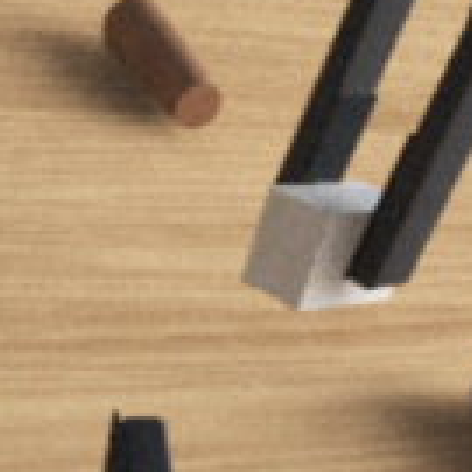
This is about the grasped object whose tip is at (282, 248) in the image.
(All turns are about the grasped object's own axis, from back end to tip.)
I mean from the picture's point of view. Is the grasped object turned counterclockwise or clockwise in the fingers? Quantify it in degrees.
counterclockwise, 6°
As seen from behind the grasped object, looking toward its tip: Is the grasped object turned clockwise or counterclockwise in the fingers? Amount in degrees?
clockwise, 6°
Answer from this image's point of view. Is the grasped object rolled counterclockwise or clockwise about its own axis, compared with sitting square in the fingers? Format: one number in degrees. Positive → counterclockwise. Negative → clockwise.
6
